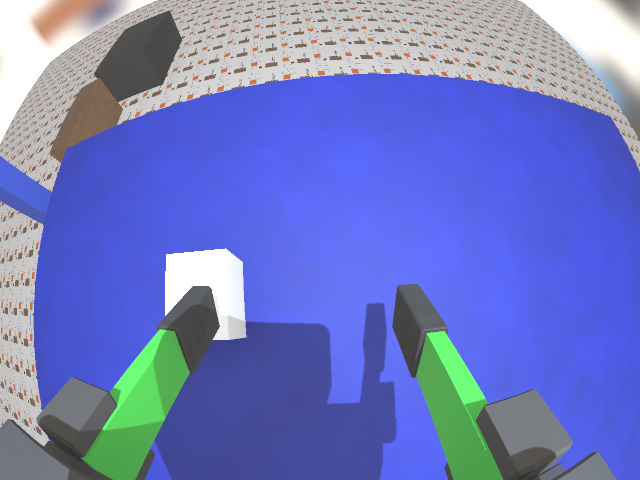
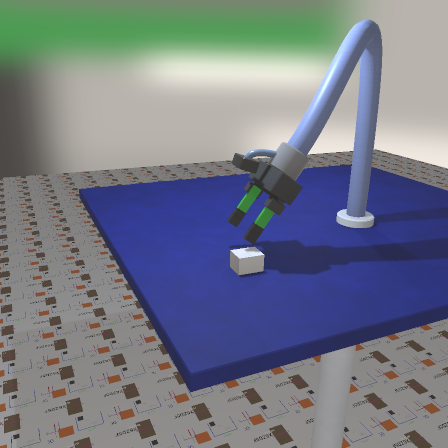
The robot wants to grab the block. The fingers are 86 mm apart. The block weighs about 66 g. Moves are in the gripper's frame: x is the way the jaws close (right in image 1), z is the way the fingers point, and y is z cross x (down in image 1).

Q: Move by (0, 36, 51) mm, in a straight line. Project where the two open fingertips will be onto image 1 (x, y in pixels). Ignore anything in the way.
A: (249, 313) and (371, 312)

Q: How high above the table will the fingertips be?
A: -11 mm

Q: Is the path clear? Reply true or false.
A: false

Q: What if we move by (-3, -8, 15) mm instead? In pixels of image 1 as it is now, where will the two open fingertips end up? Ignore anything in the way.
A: (218, 279) and (383, 278)

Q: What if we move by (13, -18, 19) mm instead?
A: (246, 260) and (413, 257)
